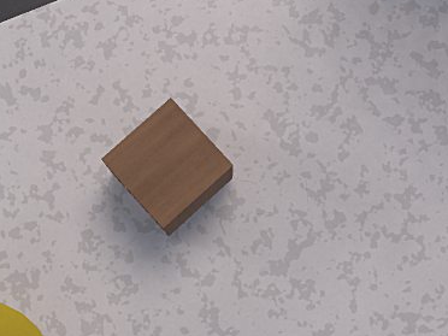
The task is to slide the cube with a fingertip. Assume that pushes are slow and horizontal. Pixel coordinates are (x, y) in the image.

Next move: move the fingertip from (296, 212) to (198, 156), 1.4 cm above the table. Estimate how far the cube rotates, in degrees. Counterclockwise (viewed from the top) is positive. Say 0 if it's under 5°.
26
